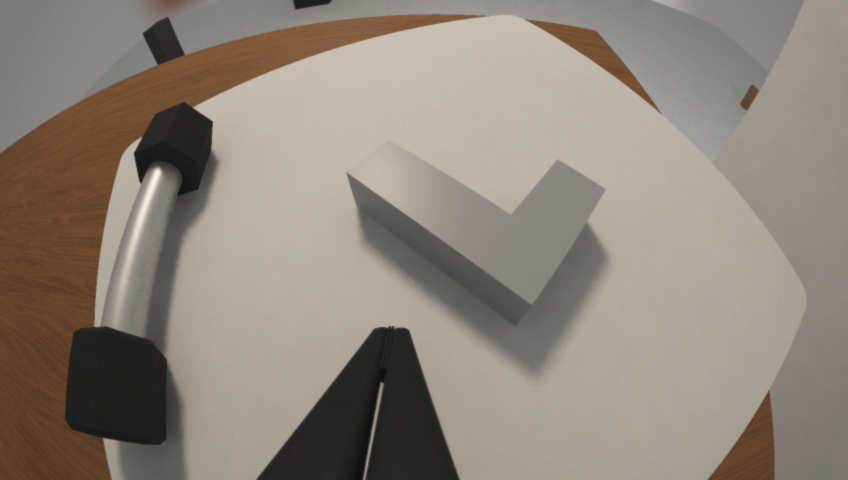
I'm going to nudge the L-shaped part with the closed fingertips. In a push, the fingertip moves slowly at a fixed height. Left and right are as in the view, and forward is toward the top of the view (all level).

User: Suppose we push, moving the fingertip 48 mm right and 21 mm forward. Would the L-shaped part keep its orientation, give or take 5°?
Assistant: No
